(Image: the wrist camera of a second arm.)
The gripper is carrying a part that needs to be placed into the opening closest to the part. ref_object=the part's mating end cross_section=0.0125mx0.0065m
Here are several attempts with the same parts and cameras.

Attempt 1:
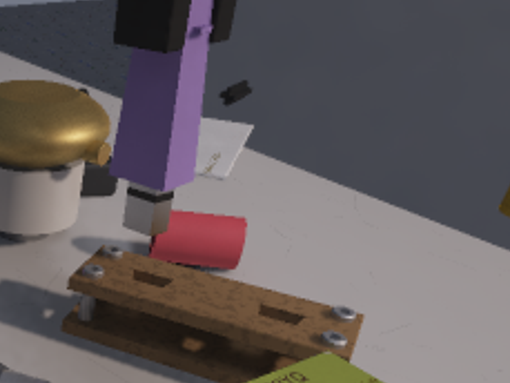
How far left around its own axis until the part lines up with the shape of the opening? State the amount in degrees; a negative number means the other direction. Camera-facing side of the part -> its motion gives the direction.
-19
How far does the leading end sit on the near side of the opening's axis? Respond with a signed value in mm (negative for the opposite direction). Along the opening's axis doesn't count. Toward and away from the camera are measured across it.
-0.3
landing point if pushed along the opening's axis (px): (133, 275)

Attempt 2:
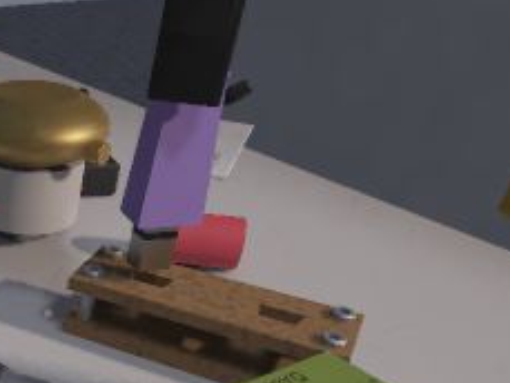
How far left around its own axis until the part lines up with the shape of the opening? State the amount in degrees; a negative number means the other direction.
43
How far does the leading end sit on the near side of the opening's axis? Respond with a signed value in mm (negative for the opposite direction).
1.6
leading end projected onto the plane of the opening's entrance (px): (146, 280)

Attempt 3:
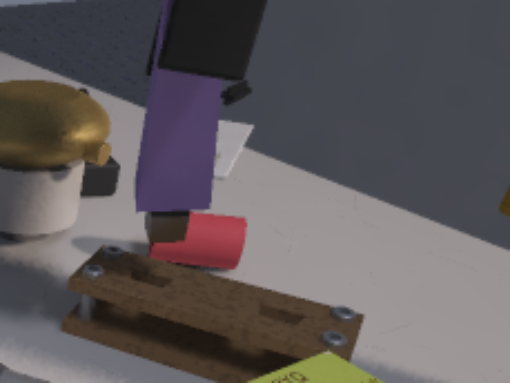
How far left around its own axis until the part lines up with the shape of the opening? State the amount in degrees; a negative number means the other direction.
23
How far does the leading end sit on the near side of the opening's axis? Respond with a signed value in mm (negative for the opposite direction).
1.0
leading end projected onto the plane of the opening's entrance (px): (155, 281)
